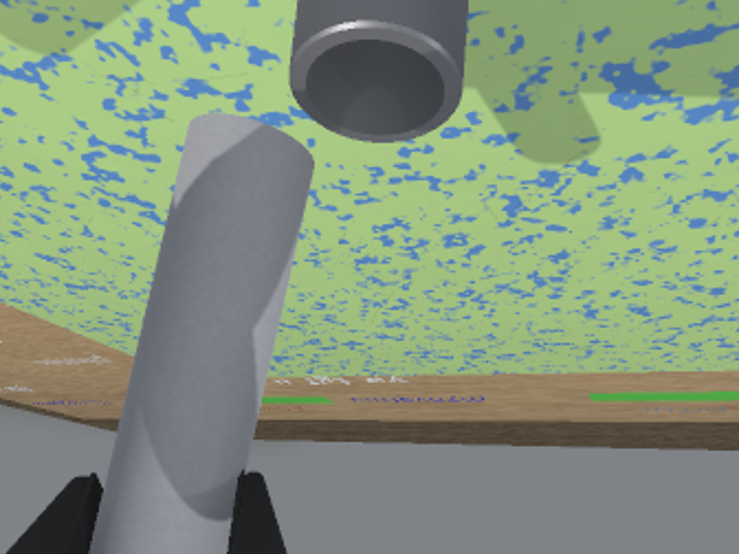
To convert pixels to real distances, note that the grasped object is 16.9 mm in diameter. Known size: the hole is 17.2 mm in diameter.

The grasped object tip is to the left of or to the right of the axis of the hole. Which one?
Left
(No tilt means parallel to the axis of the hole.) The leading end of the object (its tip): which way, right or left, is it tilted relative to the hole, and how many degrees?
Right, 6°
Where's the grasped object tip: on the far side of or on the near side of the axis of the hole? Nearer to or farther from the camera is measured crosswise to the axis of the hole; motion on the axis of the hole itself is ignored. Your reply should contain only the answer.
Far side
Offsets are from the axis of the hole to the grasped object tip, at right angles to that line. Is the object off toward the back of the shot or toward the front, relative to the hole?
Toward the back
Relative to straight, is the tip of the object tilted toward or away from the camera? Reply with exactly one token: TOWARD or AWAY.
TOWARD
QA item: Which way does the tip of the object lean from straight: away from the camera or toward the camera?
The tip leans 8° toward the camera.
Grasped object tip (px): (252, 149)
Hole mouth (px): (375, 92)
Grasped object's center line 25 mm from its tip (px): (210, 332)
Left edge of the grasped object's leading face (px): (188, 131)
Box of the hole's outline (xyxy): [306, 39, 444, 134]
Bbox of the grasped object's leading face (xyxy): [188, 113, 314, 179]
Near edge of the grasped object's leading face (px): (248, 118)
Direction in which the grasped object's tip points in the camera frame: [0.22, -0.98, 0.03]
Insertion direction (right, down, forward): [0.09, -0.98, 0.16]
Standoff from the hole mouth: 5.2 mm
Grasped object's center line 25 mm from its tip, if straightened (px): (229, 330)
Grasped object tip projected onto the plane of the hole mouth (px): (257, 113)
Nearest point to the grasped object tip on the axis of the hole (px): (371, 130)
